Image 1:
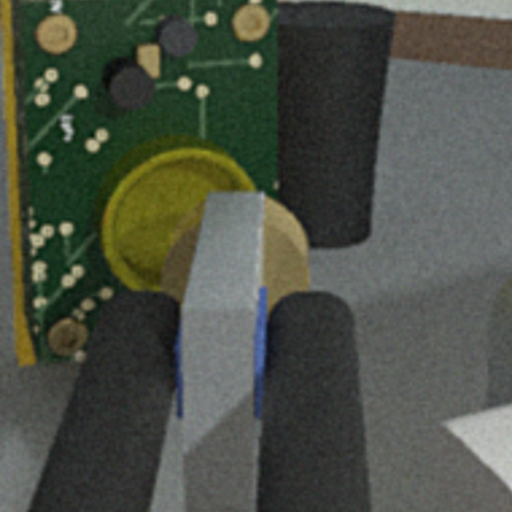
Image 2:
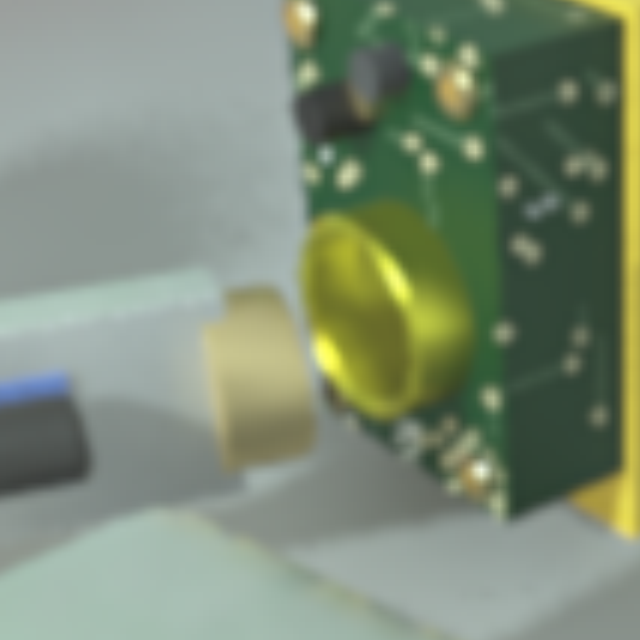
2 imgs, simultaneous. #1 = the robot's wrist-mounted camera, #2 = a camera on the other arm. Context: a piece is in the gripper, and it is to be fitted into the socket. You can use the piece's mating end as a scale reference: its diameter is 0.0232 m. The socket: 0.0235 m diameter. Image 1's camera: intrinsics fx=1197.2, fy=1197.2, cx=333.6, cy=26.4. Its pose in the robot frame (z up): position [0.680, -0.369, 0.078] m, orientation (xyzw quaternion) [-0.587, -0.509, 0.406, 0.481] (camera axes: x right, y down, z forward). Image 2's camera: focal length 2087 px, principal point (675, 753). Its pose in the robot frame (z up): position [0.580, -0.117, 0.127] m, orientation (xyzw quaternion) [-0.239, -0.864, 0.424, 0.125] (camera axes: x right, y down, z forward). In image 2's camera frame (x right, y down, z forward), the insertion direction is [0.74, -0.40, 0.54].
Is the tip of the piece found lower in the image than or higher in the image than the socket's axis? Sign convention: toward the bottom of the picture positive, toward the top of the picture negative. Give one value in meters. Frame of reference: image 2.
0.0031
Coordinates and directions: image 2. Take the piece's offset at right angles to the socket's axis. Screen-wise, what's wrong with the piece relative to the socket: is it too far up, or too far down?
It's too far down on the screen.
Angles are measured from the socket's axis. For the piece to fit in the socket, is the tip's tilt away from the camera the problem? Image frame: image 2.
No
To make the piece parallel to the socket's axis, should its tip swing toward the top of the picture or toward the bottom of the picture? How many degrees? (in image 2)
Up, 9°
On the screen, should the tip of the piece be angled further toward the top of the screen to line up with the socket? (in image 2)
Yes
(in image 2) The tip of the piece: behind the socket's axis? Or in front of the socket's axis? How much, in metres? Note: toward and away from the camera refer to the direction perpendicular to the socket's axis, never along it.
In front, 0.0050 m
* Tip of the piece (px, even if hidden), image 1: (239, 255)
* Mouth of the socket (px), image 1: (184, 227)
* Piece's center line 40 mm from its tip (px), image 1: (223, 375)
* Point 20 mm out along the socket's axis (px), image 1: (212, 272)
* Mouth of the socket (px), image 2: (355, 321)
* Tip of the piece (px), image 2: (291, 370)
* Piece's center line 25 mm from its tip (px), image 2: (100, 405)
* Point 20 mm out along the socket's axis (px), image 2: (230, 365)
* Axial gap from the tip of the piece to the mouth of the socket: 0.0145 m
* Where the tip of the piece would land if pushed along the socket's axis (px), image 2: (381, 337)
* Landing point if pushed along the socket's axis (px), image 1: (217, 225)
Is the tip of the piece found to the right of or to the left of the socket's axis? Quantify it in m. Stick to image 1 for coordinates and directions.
Right, 0.0059 m
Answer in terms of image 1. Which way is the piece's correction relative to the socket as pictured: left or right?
Left
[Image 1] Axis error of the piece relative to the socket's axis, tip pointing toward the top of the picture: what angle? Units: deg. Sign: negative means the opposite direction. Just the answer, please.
0
